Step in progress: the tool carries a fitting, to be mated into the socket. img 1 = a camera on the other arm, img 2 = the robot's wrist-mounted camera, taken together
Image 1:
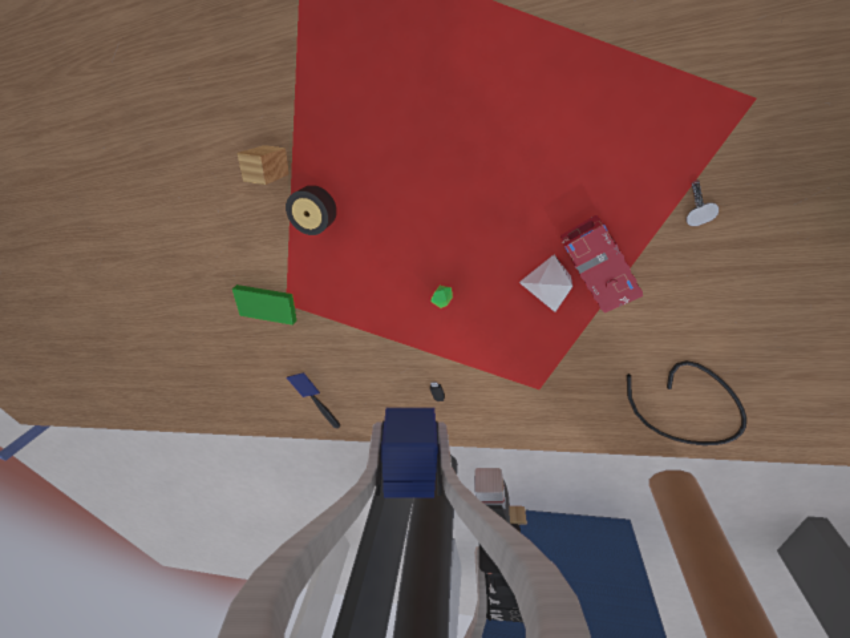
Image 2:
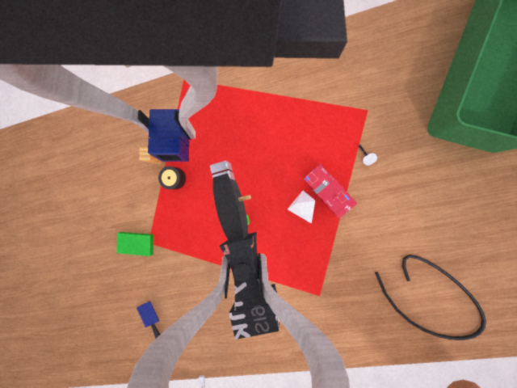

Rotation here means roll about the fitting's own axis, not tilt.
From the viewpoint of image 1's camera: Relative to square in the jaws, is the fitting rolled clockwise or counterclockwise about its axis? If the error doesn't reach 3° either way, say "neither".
Clockwise
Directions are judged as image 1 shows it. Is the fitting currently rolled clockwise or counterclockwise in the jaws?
Clockwise
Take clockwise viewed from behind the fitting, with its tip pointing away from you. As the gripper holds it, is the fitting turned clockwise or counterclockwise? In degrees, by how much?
11° counterclockwise
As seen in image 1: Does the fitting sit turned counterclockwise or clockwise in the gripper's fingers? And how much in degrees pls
11° clockwise
